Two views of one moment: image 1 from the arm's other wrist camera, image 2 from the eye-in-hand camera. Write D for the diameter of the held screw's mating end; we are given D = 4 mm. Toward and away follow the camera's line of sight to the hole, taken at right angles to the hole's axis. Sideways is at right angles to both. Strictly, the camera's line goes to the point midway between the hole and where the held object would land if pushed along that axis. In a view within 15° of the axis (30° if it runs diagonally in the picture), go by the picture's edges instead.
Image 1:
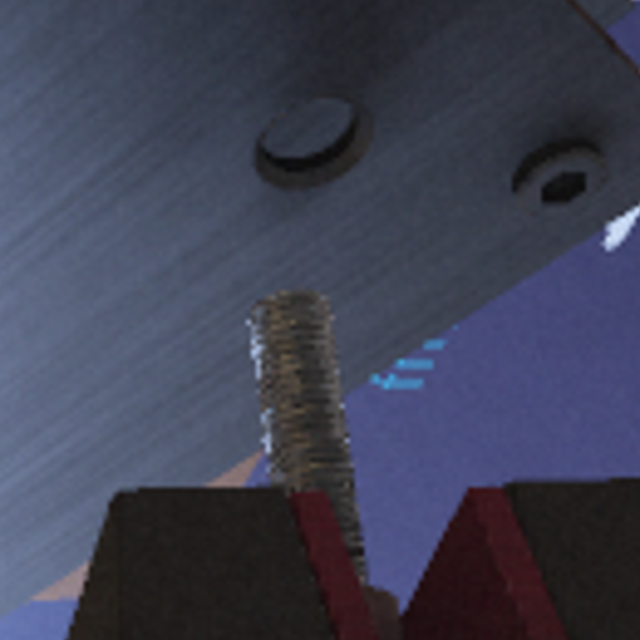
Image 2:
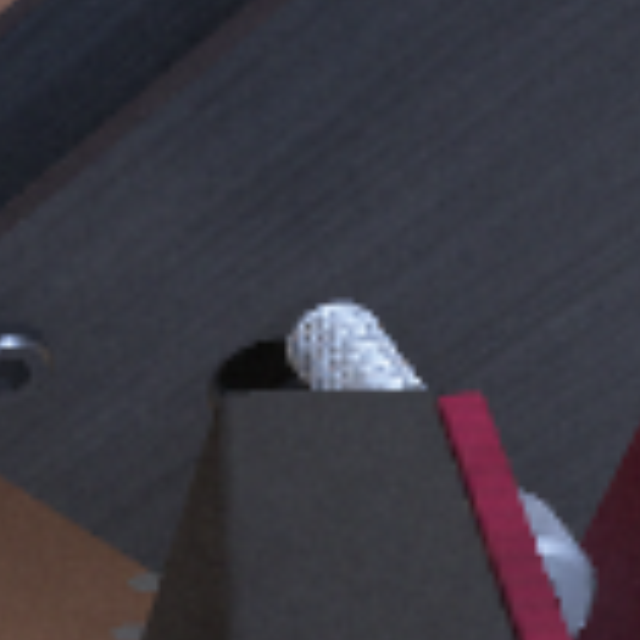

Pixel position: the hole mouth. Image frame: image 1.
(313, 143)

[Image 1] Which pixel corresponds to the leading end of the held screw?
(288, 308)

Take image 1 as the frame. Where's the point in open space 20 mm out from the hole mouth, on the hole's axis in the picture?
(424, 434)

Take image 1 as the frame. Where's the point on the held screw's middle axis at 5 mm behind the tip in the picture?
(300, 392)

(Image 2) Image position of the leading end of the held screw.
(331, 339)

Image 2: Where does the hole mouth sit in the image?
(268, 384)

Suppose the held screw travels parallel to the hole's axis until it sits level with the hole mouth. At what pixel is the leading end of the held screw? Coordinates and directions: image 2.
(308, 273)

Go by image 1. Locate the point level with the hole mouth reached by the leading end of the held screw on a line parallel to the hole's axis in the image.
(268, 250)

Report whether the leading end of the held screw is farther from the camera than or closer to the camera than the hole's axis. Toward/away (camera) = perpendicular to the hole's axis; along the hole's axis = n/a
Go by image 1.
farther

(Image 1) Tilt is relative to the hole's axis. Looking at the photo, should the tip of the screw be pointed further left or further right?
It should be pointed further left.

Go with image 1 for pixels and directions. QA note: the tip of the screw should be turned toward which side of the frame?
Left

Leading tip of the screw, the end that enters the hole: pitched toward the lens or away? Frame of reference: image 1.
Toward the lens

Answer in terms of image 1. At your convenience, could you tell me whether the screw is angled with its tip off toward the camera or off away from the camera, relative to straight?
Toward

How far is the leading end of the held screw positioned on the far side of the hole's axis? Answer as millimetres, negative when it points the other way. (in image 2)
-6.1

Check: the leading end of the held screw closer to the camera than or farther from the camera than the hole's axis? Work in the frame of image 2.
closer

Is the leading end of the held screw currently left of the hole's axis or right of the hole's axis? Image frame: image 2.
right
